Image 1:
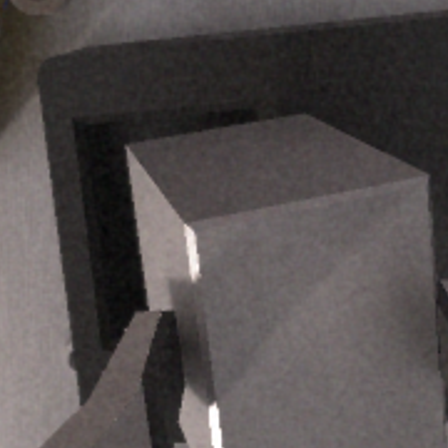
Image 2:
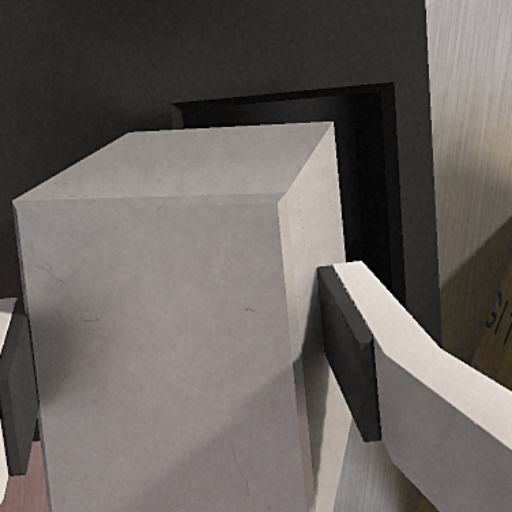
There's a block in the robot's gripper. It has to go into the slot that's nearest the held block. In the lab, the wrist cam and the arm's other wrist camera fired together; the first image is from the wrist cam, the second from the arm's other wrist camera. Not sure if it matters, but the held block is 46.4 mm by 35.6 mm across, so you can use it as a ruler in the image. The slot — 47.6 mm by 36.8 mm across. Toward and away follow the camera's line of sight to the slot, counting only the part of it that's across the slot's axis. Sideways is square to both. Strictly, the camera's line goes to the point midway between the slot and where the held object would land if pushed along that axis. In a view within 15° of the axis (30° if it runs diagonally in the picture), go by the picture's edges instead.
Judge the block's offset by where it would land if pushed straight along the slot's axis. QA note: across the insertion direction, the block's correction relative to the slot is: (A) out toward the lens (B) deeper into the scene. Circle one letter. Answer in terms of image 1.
B
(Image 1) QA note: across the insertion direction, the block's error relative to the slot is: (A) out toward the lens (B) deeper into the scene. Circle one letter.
A
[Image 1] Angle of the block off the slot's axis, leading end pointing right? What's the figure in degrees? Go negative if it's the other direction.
-17.6
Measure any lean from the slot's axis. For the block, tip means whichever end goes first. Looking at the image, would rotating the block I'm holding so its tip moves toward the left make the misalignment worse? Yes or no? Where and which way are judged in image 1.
Yes
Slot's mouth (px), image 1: (181, 227)
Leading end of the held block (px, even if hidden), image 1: (230, 241)
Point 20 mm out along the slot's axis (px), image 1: (172, 255)
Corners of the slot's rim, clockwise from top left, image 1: (82, 126), (256, 109), (278, 327), (109, 341)
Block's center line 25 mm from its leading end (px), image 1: (269, 287)
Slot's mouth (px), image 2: (291, 227)
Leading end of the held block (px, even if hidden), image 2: (241, 257)
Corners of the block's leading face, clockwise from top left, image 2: (136, 136), (328, 126), (351, 383), (162, 377)
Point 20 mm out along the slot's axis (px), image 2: (311, 266)
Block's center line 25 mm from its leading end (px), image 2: (209, 306)
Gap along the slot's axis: 13.5 mm
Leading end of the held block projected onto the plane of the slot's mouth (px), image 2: (233, 232)
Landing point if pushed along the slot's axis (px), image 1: (232, 223)
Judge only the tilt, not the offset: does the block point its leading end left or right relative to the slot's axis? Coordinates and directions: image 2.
Right
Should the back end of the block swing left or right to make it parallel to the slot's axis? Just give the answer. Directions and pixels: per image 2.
Right
